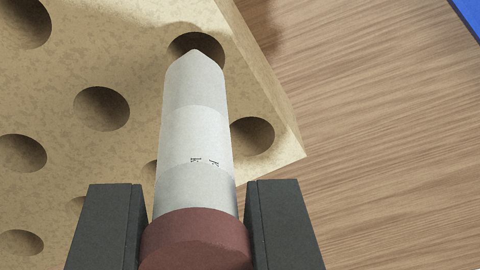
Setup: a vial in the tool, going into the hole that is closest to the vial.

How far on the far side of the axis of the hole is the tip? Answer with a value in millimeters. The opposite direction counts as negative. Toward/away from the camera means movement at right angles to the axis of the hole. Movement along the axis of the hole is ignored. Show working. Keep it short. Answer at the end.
Tip at (194, 55), hole at (195, 59)
Gap along the axis ≈ 8.7 mm
Pushed straight in, it lands at (194, 42)
Its miss has a component of 16.7 px to the near side
Scale that way ≈ 2.65 px/mm
Offset = 16.7 / 2.65 = 6.3 mm
=> -6.3
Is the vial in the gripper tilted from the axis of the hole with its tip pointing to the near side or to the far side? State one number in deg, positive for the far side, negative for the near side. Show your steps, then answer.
If it were straight, the vial would be seen about 29° from end-on
It's seen about 29° from end-on
Its back end leans 29 - 29 = 0°
=> 0
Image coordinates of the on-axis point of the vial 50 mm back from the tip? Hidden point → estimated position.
(195, 158)
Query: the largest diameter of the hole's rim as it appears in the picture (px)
60 px
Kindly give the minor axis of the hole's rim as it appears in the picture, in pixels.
53 px
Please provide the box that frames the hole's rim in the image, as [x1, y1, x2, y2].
[165, 31, 224, 84]
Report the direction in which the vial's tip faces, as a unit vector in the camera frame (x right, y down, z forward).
[-0.06, -0.65, 0.76]
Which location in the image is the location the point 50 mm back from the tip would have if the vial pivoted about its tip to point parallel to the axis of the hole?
(195, 158)
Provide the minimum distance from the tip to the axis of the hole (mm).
6.3 mm
